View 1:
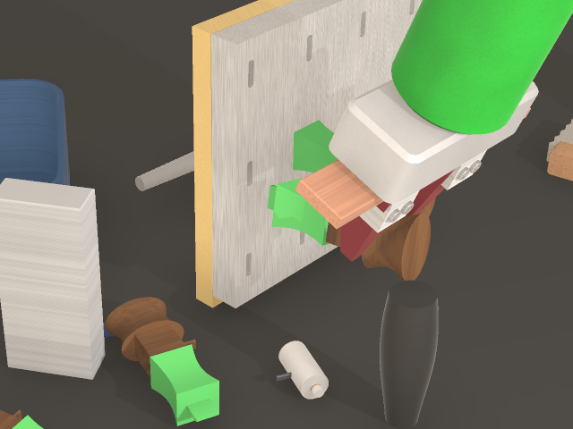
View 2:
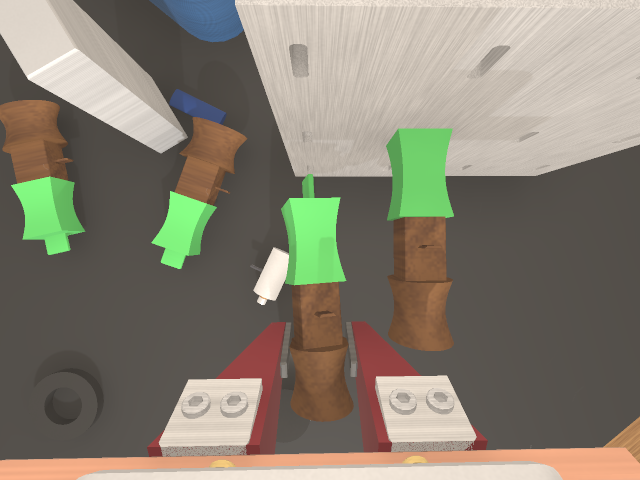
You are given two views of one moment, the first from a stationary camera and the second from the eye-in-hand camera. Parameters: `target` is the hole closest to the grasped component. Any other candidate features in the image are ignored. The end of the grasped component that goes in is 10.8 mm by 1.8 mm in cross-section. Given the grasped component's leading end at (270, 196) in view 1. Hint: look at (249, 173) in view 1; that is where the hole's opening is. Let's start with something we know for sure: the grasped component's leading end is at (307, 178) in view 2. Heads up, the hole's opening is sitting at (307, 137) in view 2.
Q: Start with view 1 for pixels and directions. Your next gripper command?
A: Tilt the grasped component's back end 5 degrees down in the image, pivoting on its tip. Twist it 14 degrees counterclockwise, as seen from its back end. Move the grasped component 5 mm up in the image and 4 mm closer to the camera. Then slide it straight in.

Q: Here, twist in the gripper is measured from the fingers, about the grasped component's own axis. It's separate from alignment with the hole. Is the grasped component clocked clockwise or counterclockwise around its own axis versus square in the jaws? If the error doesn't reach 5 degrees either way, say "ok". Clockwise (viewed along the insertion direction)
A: Clockwise
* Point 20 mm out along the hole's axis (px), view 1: (283, 190)
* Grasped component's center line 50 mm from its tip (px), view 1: (364, 229)
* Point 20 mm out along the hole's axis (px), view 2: (307, 197)
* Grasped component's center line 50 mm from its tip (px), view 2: (316, 323)
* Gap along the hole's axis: 12 mm
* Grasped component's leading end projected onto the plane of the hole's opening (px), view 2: (307, 142)
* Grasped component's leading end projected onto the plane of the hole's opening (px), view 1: (249, 186)

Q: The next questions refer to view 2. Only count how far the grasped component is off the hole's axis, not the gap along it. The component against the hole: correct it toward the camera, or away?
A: toward the camera
